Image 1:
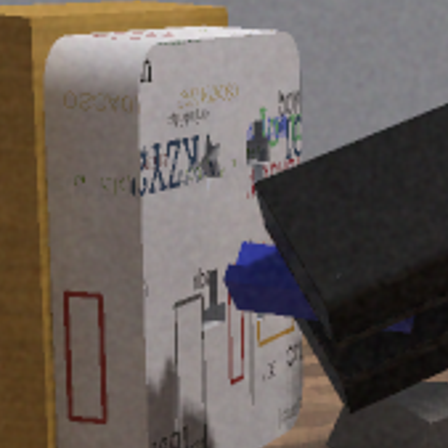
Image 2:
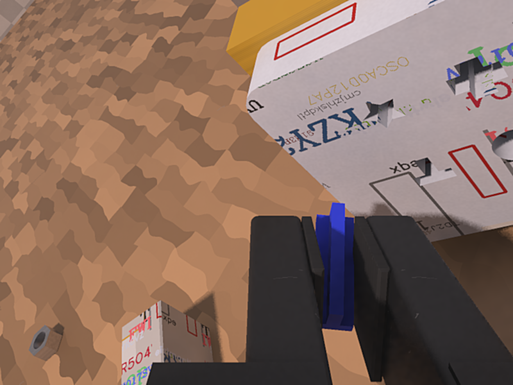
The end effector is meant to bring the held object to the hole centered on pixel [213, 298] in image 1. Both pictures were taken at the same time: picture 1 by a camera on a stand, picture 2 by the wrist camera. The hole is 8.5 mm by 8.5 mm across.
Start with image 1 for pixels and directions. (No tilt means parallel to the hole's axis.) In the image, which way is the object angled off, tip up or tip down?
Tip up

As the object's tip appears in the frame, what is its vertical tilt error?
Tip tilted up

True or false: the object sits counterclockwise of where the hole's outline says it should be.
False.

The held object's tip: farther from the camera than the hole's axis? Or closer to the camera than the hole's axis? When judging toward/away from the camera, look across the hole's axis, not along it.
Closer

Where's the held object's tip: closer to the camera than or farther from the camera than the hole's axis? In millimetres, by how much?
Closer, 18.9 mm

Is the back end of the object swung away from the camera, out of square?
Yes

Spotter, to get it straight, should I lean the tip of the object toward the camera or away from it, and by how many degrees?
Away from the camera, 3°

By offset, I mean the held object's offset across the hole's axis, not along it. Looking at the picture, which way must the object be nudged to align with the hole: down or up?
Down

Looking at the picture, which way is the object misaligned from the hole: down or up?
Up

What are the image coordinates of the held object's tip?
(237, 270)

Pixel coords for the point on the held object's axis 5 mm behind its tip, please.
(272, 275)

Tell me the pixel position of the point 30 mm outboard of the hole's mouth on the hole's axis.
(410, 314)

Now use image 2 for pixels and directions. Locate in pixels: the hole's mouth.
(429, 170)

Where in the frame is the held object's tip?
(336, 212)

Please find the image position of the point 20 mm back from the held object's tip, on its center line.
(334, 299)

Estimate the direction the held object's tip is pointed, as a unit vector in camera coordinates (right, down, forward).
[0.09, -0.83, 0.55]

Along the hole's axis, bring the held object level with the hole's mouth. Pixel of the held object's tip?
(340, 173)

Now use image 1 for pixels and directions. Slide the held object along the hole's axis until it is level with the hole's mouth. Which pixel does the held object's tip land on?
(162, 264)

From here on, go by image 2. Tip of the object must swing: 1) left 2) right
2

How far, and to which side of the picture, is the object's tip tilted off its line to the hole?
4° to the left
